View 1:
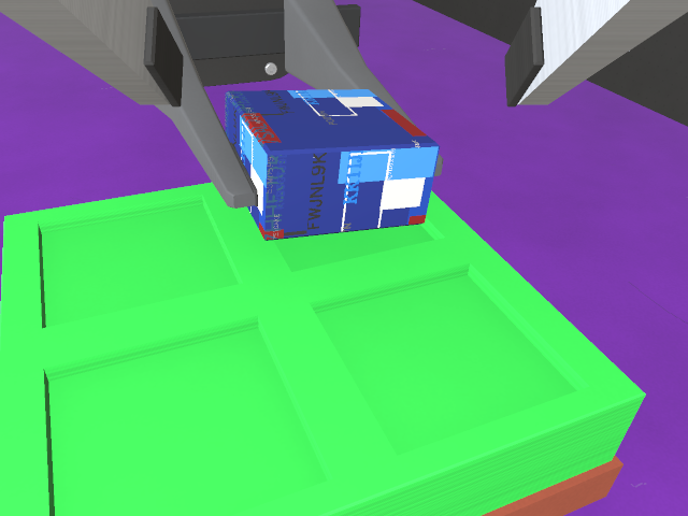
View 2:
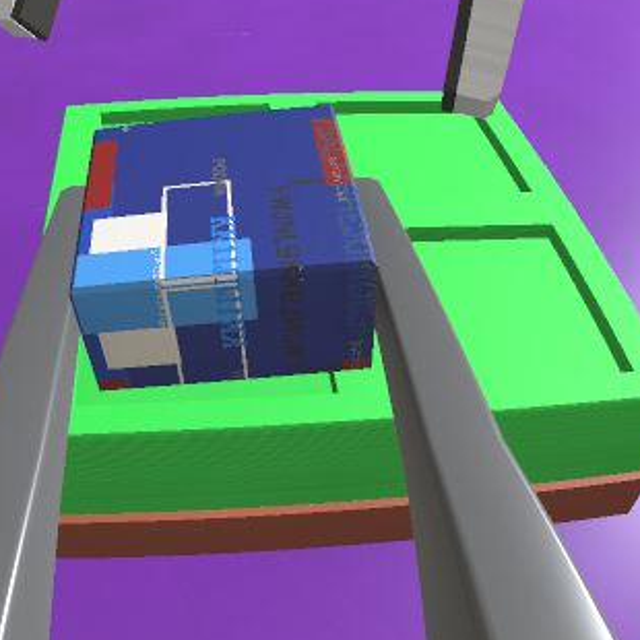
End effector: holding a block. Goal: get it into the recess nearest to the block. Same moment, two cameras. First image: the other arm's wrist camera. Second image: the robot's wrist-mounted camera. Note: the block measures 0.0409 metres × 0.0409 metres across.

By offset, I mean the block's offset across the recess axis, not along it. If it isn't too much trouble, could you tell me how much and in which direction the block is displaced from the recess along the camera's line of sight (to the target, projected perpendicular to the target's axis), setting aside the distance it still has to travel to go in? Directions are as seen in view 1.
1 mm toward the camera
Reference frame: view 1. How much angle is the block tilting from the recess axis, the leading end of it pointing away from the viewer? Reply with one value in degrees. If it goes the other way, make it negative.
-4
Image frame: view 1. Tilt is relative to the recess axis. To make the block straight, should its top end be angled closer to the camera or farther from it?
It should be angled closer to the camera.
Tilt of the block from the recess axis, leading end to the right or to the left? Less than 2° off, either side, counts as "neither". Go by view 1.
Left
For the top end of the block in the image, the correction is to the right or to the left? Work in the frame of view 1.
left
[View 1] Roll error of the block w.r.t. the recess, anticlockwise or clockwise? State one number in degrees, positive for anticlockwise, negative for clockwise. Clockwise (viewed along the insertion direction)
-2
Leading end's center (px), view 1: (319, 194)
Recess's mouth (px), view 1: (339, 211)
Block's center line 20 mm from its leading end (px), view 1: (326, 121)
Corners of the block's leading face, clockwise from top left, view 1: (228, 168), (358, 160), (420, 224), (266, 240)
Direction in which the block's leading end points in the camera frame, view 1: [-0.11, 0.84, 0.53]
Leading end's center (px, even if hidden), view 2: (230, 288)
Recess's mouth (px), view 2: (198, 309)
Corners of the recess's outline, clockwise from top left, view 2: (86, 242), (301, 231), (338, 392), (70, 406)
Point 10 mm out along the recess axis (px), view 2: (197, 263)
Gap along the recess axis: 5 mm
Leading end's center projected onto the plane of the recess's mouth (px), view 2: (230, 312)
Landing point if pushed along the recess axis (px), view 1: (319, 212)
